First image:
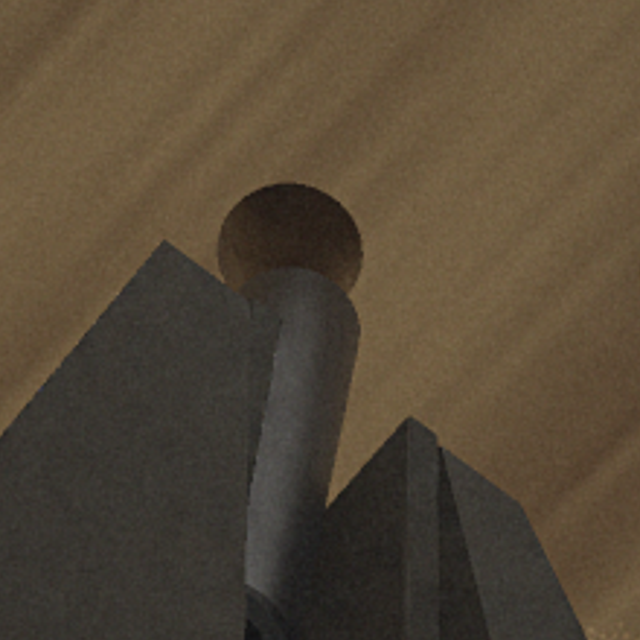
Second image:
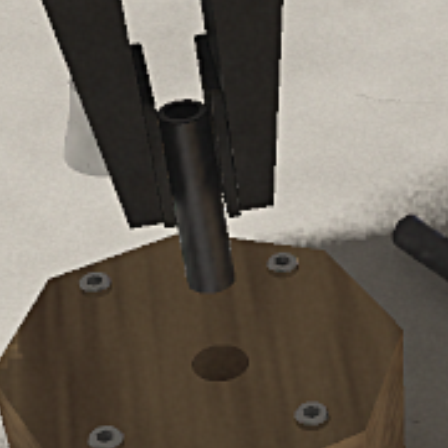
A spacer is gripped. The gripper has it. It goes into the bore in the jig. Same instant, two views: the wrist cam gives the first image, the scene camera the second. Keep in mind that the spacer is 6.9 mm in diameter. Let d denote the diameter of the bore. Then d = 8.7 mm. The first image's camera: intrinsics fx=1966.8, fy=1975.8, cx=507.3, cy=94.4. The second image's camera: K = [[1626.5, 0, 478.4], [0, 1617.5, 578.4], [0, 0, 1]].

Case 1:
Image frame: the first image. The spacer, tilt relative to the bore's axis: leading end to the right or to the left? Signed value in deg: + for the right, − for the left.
+1

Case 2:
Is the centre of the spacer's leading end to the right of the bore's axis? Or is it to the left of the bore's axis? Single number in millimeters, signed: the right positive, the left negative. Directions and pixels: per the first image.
+1.2

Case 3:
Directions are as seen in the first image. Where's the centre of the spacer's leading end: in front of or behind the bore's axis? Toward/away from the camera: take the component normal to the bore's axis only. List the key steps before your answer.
The first image: leading end at (292,329), bore at (290,252)
The second image: leading end at (211,280), bore at (220,363)
Let g be the gap along the axis, d the offset away from the first image's camera, and s the offset to the right in the first image
s ≈ 1.2 mm
In the first image it looks 3.7 mm out along the axis: 0.35 g + 0.94 d - 0.01 s = 3.7
In the second image it looks 11.8 mm out along the axis: 0.77 g + 0.57 d - 0.3 s = 11.8
Solving: g = 17.8 mm, d = -2.7 mm
Answer: In front

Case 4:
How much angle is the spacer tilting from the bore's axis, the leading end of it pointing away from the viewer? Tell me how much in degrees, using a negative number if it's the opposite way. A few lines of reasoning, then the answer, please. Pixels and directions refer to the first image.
Leading end at (292,329)
10 mm back along its center line: (264,431)
If it were straight, that would be at (271,412)
The difference has a component of 20.2 px away from the viewer
At about 20.36 px/mm, that's 20.2 / 20.36 = 1.0 mm
Its rear end leans asin(1.0 / 10) = 6° that way, so its leading end points toward the viewer
Answer: -6
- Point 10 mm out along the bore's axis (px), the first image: (272,315)
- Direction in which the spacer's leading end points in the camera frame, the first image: [0.03, -0.35, 0.94]
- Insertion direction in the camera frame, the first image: [-0.01, -0.26, 0.97]
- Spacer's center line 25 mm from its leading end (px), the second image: (183,120)
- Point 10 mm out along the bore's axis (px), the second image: (213,311)
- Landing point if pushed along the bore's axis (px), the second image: (223,375)
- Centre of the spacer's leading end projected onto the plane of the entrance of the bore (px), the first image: (321,214)

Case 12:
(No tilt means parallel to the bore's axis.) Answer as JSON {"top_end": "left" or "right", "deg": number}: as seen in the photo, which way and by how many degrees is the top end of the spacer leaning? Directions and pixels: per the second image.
{"top_end": "left", "deg": 2}
